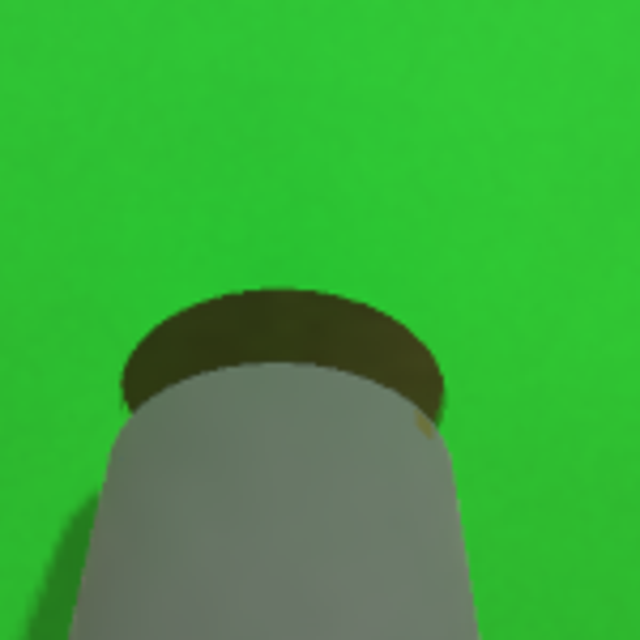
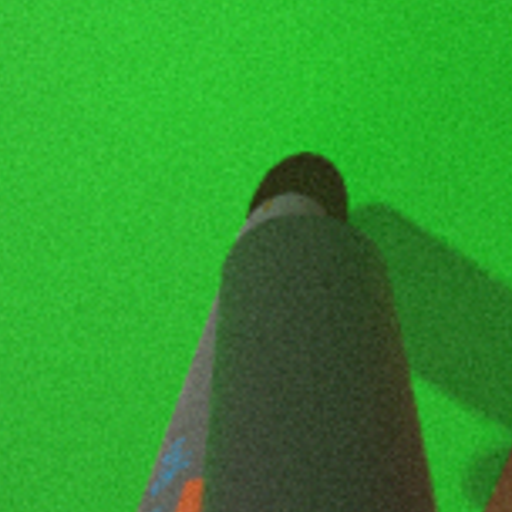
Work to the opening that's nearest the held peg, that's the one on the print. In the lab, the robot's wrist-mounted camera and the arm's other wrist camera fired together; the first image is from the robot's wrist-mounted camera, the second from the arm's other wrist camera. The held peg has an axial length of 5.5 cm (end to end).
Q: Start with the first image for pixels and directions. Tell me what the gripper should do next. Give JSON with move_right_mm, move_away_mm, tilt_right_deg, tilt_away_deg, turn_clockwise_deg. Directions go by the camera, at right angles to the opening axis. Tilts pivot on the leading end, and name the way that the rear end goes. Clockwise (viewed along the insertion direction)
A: {"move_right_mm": 0.0, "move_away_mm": 0.3, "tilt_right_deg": 0, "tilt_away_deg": 0, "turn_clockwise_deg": 0}
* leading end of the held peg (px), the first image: (280, 473)
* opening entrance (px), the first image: (282, 395)
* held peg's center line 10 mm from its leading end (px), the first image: (277, 574)
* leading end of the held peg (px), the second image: (281, 264)
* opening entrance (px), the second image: (296, 221)
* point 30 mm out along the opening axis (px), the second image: (256, 373)
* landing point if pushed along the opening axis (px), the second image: (293, 220)
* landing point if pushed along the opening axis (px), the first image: (282, 388)
